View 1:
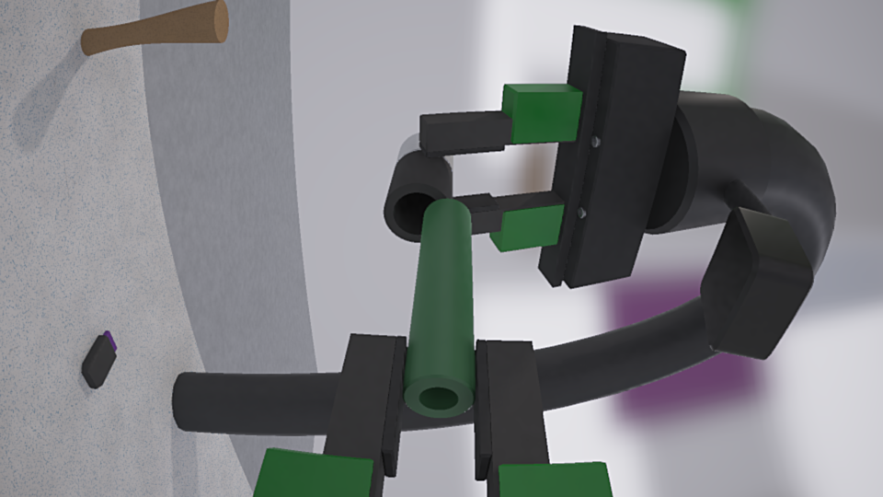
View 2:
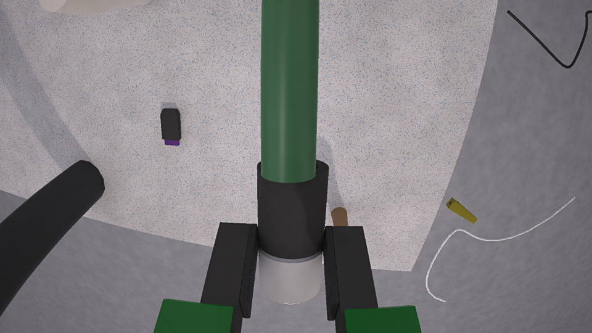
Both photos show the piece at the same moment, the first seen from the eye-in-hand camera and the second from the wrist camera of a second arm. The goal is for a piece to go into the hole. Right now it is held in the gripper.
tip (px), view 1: [447, 219]
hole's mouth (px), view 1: [417, 214]
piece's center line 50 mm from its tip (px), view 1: [442, 321]
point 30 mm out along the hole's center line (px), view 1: [410, 266]
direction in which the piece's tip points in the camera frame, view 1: [0.04, -0.58, 0.81]
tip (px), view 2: [288, 174]
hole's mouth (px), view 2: [293, 165]
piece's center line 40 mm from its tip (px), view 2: [289, 38]
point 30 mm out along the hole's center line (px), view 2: [295, 74]
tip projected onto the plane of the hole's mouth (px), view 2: [288, 174]
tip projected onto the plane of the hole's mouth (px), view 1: [447, 218]
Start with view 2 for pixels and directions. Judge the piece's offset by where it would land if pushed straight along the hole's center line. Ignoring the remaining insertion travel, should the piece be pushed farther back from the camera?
Yes.
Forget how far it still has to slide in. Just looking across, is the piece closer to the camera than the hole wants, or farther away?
closer
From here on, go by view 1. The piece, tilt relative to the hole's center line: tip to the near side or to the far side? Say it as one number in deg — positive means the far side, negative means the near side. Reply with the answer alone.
-1
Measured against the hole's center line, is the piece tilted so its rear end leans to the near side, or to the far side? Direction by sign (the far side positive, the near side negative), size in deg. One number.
1
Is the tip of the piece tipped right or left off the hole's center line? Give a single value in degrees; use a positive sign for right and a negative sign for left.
0
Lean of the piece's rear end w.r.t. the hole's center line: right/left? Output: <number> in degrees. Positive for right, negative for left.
0
